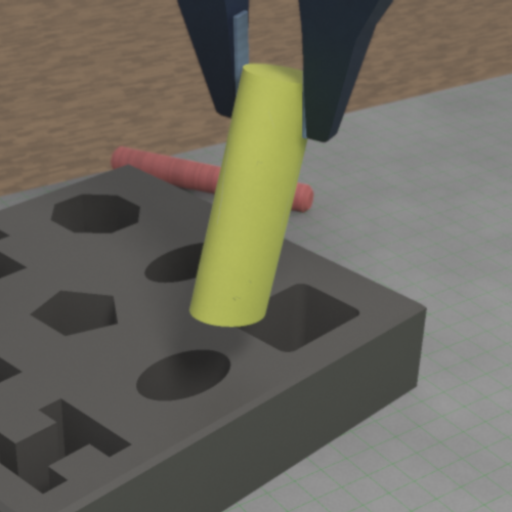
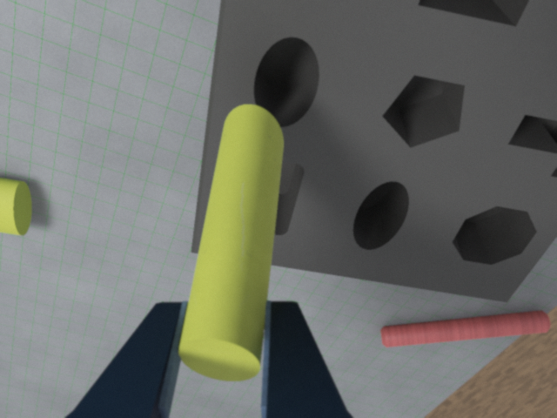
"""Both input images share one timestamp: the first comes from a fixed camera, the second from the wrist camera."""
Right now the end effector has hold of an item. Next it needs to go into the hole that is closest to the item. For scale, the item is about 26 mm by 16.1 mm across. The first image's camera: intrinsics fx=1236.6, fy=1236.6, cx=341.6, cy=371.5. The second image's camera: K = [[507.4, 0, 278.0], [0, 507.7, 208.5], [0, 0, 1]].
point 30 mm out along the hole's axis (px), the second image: (283, 142)
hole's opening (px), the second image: (286, 84)

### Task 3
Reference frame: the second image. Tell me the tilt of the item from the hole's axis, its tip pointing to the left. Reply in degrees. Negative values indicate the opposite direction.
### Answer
-2

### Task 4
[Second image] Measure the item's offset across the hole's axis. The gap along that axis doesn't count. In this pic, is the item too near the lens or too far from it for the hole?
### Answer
Too far

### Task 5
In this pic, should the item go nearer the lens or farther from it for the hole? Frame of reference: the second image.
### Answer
Nearer
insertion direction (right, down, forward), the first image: [-0.07, 0.83, 0.55]

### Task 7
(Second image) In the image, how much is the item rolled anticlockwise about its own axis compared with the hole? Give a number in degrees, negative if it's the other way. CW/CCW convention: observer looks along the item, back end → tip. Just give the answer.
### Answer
13
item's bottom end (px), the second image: (253, 140)

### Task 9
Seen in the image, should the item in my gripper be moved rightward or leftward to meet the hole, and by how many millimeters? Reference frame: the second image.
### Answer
Rightward, 8 mm

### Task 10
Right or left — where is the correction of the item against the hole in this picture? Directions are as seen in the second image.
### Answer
Right
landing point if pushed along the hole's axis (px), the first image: (226, 372)
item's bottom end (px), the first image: (228, 310)
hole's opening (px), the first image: (184, 374)
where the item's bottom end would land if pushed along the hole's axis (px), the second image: (257, 106)
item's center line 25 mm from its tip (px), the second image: (241, 218)
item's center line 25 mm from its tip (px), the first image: (250, 215)

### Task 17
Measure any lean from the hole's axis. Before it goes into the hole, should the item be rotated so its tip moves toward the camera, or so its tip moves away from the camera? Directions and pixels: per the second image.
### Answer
It should be rotated so its tip moves away from the camera.
